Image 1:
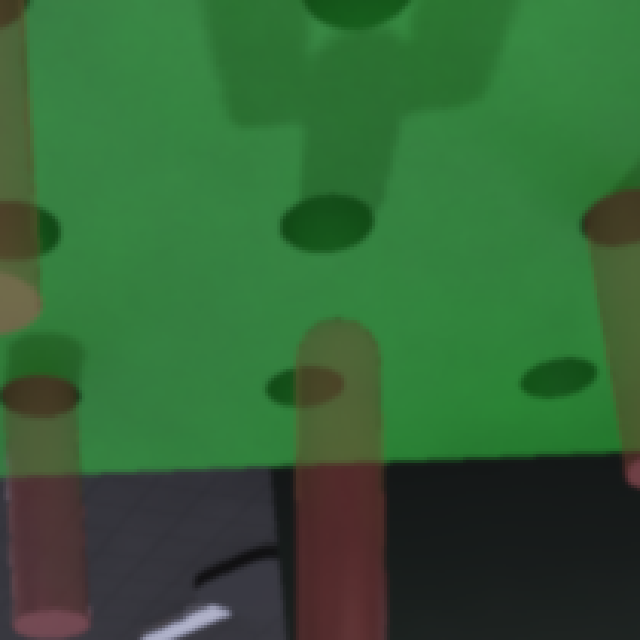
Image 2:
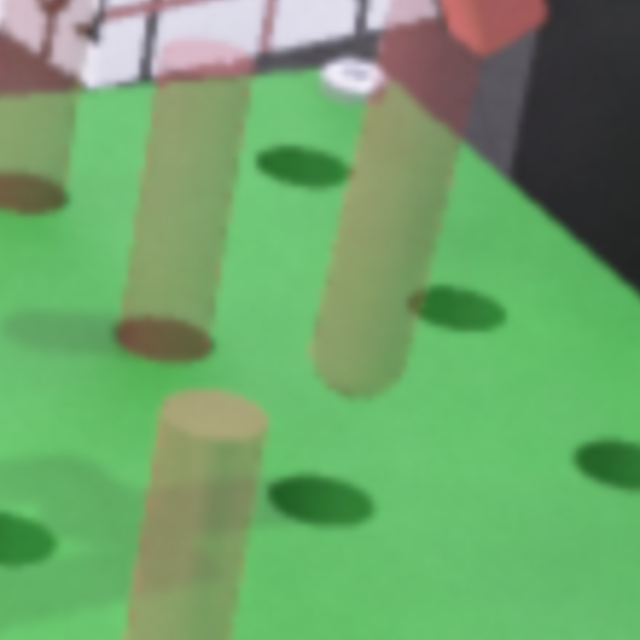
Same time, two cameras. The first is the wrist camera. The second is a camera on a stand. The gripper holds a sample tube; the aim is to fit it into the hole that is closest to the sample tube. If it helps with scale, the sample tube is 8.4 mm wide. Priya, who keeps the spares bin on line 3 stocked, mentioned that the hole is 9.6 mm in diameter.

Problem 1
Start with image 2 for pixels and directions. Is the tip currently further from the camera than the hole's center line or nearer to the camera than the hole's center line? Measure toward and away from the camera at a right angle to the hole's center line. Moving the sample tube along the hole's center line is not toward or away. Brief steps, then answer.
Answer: Image 2: tip at (350, 390), hole at (321, 501)
Image 1: tip at (338, 325), hole at (327, 224)
Let g be the gap along the axis, d the offset away from image 2's camera, and s the offset to the right in image 2
s ≈ 0.8 mm
In image 2 it looks 9.9 mm out along the axis: 0.88 g + 0.47 d = 9.9
In image 1 it looks 0.0 mm across the axis (right is positive): 0.75 d - 0.66 s = 0.0
Solving: g = 10.9 mm, d = 0.7 mm
So: Further
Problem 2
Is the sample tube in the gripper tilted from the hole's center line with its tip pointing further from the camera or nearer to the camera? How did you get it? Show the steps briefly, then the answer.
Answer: Tip at (350, 390)
30 mm back along its center line: (421, 92)
If it were straight, that would be at (406, 77)
The difference has a component of 10.8 px nearer to the camera
At about 4.73 px/mm, that's 10.8 / 4.73 = 2.3 mm
Its rear end leans asin(2.3 / 30) = 4° that way, so its tip points further from the camera
So: Further
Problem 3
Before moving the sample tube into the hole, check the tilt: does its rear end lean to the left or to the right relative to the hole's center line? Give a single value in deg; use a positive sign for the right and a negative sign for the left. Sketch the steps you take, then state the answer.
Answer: Tip at (350, 390)
30 mm back along its center line: (421, 92)
If it were straight, that would be at (406, 77)
The difference has a component of 16.9 px to the right
At about 11.97 px/mm, that's 16.9 / 11.97 = 1.4 mm
Its rear end leans asin(1.4 / 30) = 3° that way, so its tip points to the left
So: 3
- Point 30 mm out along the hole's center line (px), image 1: (357, 494)
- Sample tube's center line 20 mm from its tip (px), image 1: (339, 507)
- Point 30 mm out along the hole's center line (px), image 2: (375, 195)
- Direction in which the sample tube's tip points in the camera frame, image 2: [-0.12, 0.82, 0.56]
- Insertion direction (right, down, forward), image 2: [-0.09, 0.87, 0.49]
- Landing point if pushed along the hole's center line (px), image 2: (331, 499)
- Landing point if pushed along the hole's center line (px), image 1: (327, 231)
